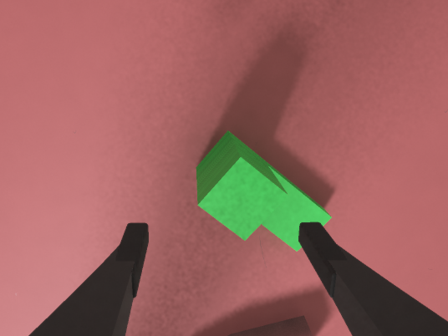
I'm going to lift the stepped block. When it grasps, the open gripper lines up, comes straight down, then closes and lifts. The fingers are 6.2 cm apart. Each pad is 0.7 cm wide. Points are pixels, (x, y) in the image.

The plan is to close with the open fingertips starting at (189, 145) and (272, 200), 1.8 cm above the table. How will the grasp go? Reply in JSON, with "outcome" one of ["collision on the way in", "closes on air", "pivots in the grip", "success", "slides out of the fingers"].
{"outcome": "success"}
